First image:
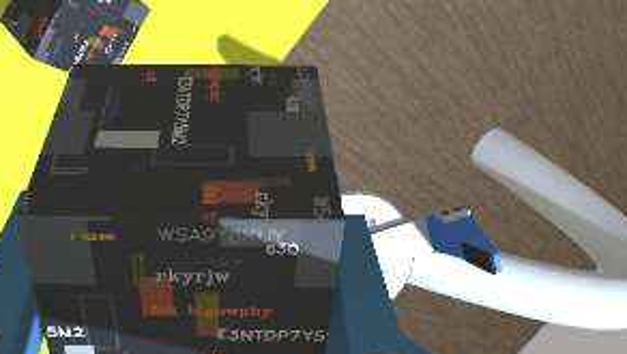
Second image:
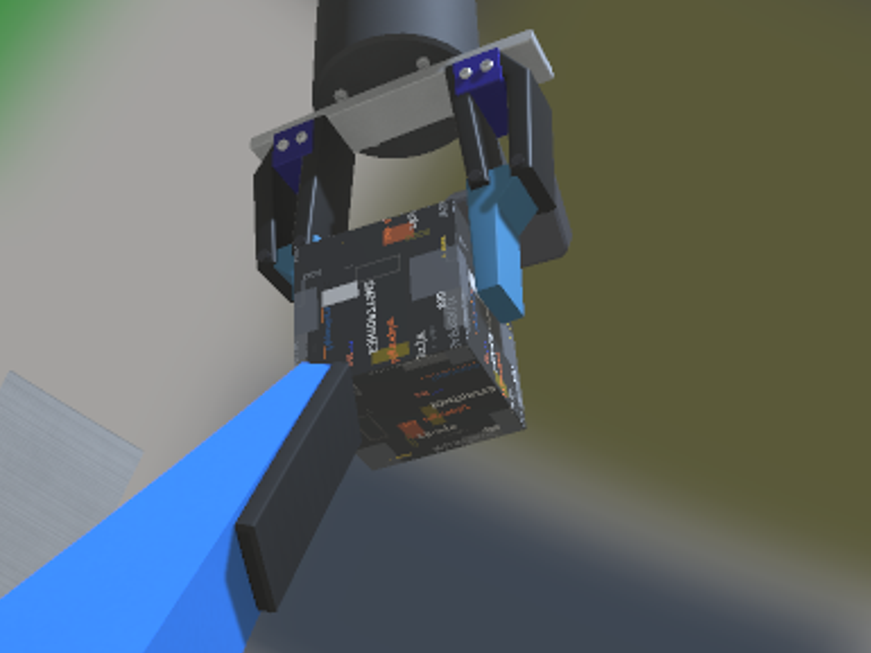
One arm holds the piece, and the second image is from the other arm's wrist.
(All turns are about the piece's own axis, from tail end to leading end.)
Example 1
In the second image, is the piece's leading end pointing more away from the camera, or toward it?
Toward
